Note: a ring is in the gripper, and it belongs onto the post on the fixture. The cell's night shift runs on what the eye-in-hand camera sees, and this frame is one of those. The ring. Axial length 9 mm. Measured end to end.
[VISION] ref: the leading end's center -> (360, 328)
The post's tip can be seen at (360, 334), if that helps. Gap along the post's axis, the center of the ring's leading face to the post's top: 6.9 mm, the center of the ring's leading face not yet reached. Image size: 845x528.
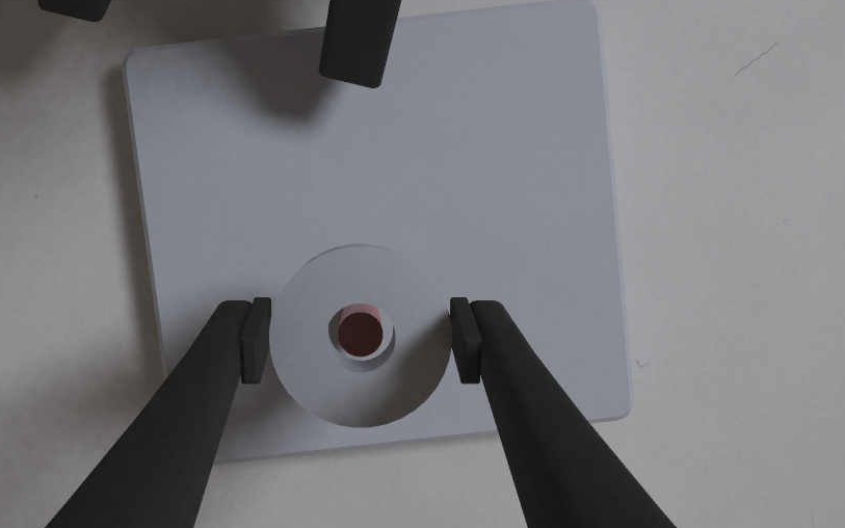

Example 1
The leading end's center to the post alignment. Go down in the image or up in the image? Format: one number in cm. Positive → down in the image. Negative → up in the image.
0.17
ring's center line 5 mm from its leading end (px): (360, 333)
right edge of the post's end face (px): (383, 334)
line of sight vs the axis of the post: 8°
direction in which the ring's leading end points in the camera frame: [0.00, -0.10, 0.99]
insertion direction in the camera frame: [0.00, -0.10, 0.99]
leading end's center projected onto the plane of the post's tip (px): (360, 322)
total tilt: 0°
